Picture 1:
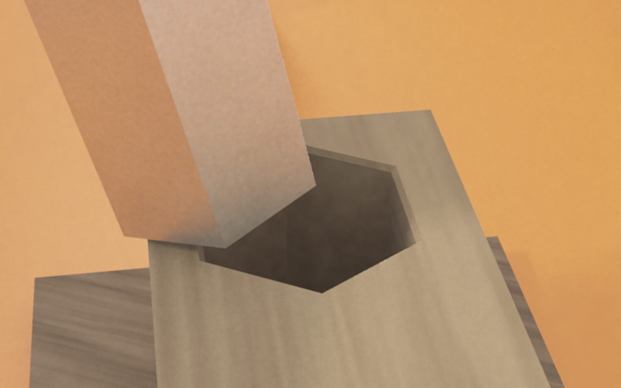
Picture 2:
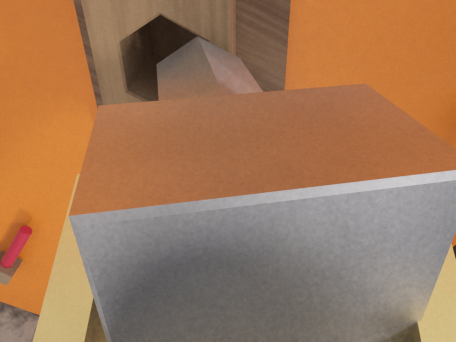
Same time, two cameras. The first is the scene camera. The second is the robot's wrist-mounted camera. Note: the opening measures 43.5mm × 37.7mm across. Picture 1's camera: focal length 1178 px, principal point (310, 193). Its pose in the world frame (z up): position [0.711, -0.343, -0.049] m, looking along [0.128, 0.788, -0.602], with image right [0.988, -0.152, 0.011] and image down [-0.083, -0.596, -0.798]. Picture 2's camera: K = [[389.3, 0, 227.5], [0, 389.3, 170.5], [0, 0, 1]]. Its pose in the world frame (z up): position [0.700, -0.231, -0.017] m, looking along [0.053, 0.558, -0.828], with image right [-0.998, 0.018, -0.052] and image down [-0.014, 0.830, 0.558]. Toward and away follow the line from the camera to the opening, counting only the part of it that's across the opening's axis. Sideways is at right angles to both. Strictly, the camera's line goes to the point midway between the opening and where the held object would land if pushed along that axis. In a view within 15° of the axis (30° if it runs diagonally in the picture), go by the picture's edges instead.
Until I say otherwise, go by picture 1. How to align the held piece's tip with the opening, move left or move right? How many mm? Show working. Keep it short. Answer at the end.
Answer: Tip at (214, 176), opening at (302, 210)
Gap along the axis ≈ 5.4 mm
Pushed straight in, it lands at (215, 199)
Its miss has a component of 86.9 px left
Scale that way ≈ 5.43 px/mm
Offset = 86.9 / 5.43 = 16.0 mm
Answer: Right, 16.0 mm
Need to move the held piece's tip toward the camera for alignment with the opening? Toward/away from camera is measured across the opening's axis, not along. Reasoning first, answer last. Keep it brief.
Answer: Picture 1: tip at (214, 176), opening at (302, 210)
Picture 2: tip at (200, 84), opening at (165, 67)
Let g be the gap along the axis, d the offset away from picture 1's camera, and s the offset to the right in picture 1
s ≈ -16.0 mm
In picture 1 it looks 6.1 mm out along the axis: 0.79 g + 0.61 d + 0.03 s = 6.1
In picture 2 it looks -1.4 mm out along the axis: 0.38 g + 0.82 d + 0.42 s = -1.4
Solving: g = 5.2 mm, d = 4.1 mm
Answer: Yes
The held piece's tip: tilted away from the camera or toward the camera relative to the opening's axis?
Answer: Away
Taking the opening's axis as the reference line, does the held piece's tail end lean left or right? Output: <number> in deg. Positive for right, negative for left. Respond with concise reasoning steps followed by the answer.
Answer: Tip at (214, 176)
30 mm back along its center line: (168, 40)
If it were straight, that would be at (207, 31)
The difference has a component of 39.6 px left
At about 6.02 px/mm, that's 39.6 / 6.02 = 6.6 mm
Its tail end leans asin(6.6 / 30) = 13° that way, so its tip points right
Answer: -13
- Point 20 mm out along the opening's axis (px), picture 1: (303, 119)
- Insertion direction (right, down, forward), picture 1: [-0.01, 0.80, 0.60]
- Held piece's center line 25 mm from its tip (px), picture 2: (207, 107)
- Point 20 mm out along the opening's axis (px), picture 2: (156, 84)
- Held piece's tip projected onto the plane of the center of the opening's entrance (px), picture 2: (201, 80)
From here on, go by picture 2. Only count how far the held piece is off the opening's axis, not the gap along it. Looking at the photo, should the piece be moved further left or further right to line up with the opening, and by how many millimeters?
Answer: Further left, 16.4 mm
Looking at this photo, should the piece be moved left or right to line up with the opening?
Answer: It should be moved left.
